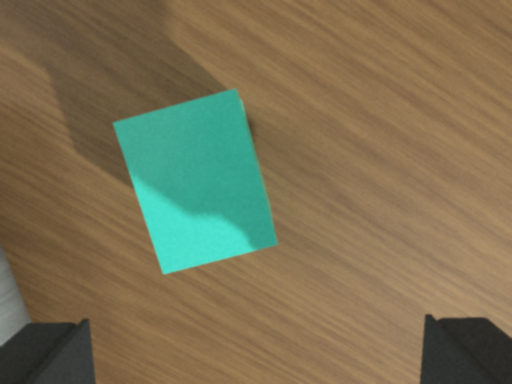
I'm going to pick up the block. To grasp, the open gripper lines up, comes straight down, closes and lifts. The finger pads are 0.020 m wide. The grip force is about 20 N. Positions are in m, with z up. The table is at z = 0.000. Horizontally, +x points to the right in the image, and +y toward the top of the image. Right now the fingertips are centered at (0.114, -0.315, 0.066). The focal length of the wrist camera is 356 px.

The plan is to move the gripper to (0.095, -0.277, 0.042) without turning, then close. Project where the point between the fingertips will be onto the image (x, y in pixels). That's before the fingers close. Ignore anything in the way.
(188, 180)

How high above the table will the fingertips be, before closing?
0.042 m

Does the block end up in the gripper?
Yes

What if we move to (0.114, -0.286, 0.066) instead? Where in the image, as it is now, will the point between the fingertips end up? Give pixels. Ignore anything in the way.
(257, 237)

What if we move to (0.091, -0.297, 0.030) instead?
(185, 237)

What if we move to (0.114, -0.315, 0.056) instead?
(257, 330)

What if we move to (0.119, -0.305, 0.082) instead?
(281, 358)

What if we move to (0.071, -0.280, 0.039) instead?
(106, 187)

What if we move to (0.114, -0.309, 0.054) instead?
(257, 308)
